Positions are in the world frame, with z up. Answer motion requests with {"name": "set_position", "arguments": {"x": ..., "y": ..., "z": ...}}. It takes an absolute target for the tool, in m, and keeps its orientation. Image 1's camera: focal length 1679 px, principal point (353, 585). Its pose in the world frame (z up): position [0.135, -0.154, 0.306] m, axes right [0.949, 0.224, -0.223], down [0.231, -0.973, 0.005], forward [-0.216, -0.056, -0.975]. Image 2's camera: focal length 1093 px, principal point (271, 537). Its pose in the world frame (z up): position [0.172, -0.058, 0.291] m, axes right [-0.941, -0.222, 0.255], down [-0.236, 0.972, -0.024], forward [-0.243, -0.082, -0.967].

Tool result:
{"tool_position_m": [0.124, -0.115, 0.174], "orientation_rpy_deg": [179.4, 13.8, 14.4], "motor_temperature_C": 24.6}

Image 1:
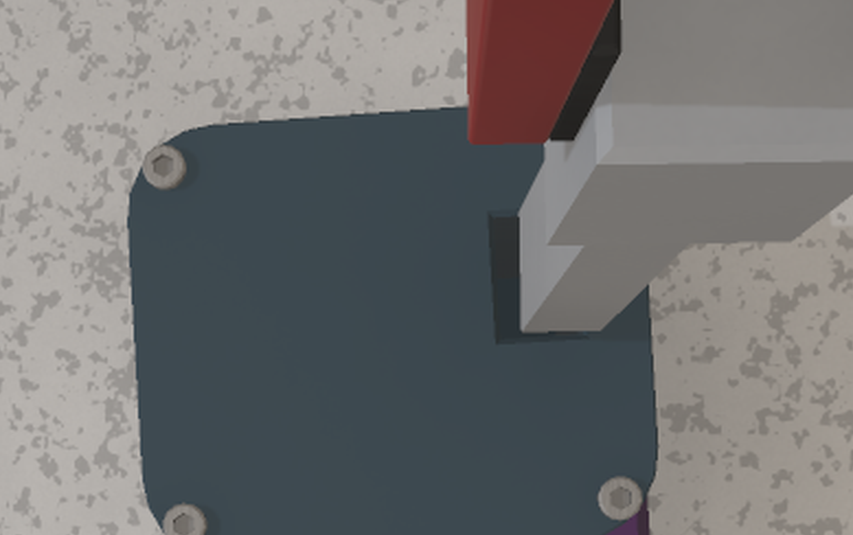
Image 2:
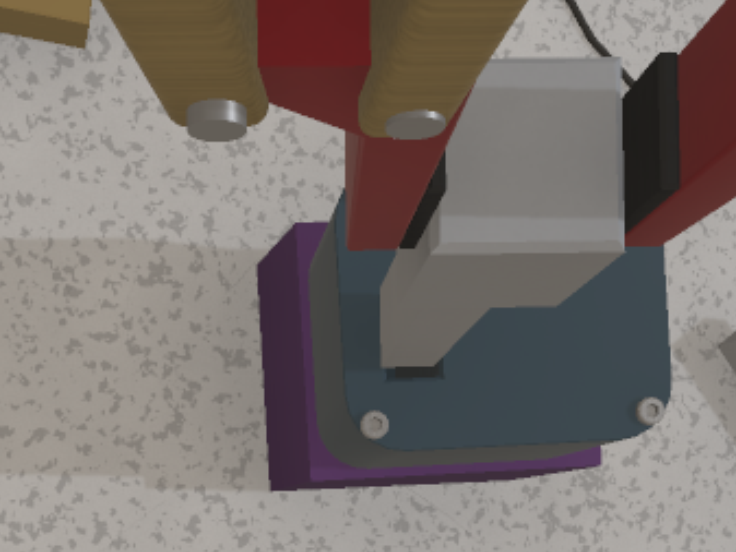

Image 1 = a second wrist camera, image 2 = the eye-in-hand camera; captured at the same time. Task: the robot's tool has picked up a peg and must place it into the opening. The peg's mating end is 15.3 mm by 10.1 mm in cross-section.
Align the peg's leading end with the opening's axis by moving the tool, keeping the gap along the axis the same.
{"name": "set_position", "arguments": {"x": 0.122, "y": -0.115, "z": 0.174}}

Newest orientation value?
[179.4, 13.8, 14.4]
